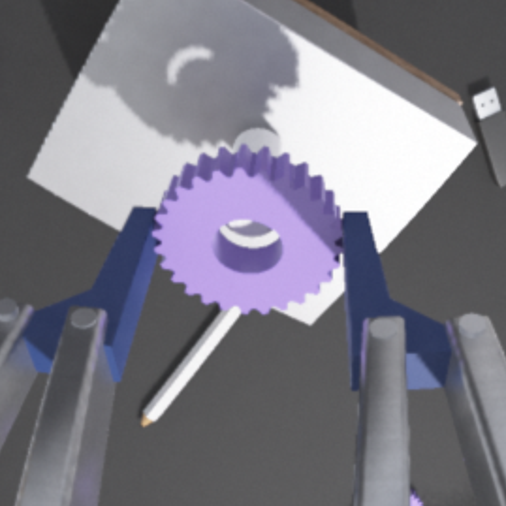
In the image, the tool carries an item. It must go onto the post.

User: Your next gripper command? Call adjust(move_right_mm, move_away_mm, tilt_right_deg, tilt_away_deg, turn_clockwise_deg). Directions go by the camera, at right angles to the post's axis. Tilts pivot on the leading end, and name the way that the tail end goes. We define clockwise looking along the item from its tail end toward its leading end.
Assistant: adjust(-0.4, -0.1, 0, 0, 0)

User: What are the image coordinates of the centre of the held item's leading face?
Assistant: [250, 221]

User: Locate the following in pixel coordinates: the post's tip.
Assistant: [249, 220]

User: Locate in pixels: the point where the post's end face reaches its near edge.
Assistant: [251, 203]

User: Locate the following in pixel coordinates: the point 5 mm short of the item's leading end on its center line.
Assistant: [249, 235]

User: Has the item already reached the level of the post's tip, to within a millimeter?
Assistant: Yes

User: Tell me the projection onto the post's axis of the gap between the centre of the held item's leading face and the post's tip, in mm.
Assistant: 0 mm

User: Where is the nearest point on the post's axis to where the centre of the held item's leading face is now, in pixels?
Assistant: [249, 221]

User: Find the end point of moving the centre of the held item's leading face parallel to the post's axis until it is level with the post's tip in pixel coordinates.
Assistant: [250, 220]

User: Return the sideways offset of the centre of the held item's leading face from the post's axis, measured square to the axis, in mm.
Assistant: 0 mm
